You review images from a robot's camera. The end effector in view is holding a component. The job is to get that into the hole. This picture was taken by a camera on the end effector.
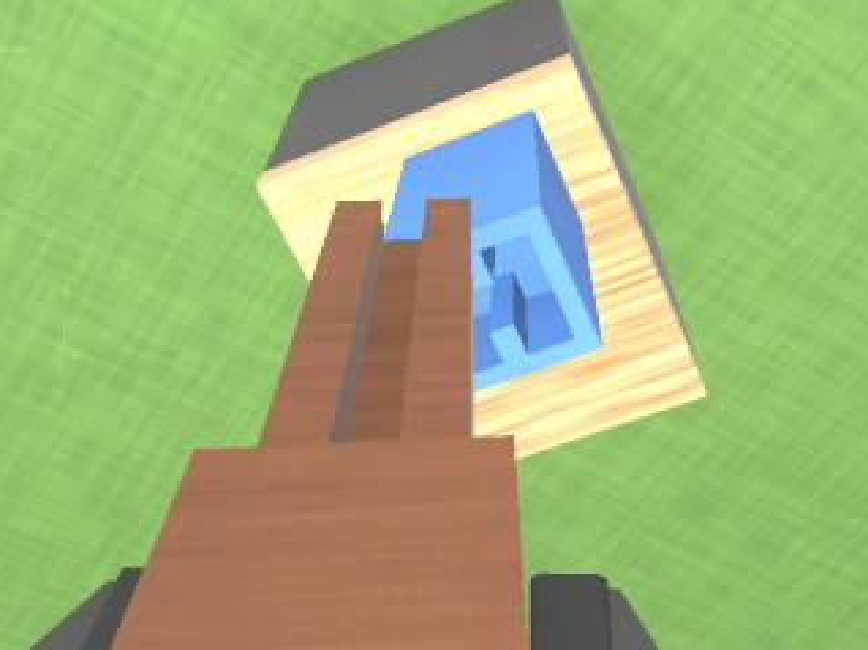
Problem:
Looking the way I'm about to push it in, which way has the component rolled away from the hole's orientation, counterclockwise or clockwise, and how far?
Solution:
Clockwise, 22°.

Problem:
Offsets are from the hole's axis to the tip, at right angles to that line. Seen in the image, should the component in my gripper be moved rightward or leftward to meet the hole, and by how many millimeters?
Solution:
Rightward, 15.8 mm

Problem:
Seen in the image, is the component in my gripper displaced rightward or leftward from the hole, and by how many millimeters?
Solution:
Leftward, 15.8 mm

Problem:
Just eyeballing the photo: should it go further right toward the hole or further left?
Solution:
It should go further right.

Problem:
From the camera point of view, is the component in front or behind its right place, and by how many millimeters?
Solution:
In front, 15.7 mm

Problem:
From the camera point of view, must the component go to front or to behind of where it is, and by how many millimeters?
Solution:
To behind, 15.7 mm

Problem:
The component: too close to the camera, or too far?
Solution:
Too close

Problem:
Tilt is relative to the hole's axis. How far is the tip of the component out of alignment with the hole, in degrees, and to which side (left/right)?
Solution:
2 degrees, left
